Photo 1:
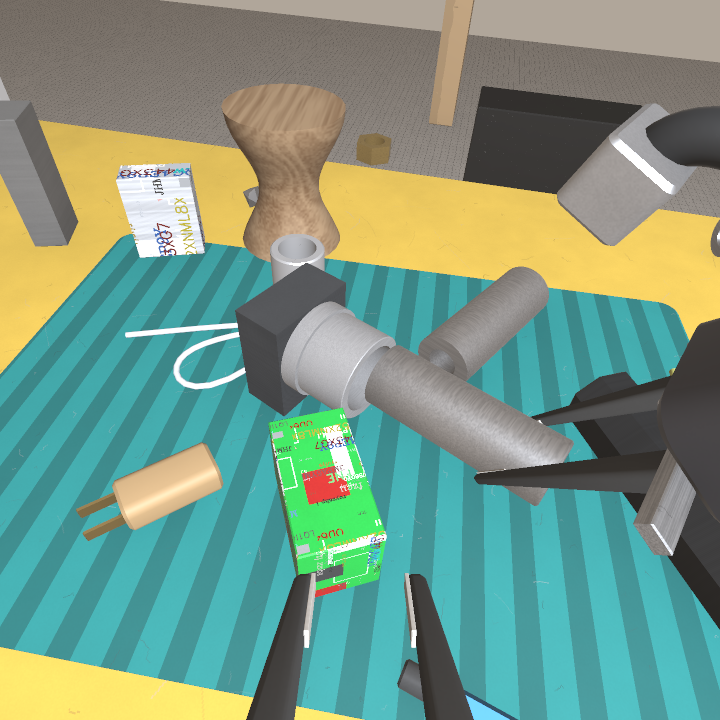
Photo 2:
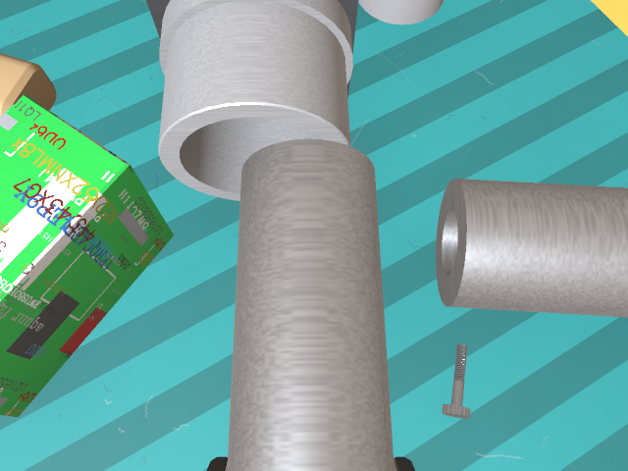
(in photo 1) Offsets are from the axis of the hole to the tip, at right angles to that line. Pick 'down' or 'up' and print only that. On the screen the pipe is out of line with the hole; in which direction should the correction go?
down

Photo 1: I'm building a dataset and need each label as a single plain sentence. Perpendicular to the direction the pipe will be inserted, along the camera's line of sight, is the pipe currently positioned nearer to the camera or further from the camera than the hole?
It is positioned further from the camera.

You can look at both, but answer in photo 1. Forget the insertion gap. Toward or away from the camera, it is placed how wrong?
Too far away from the camera
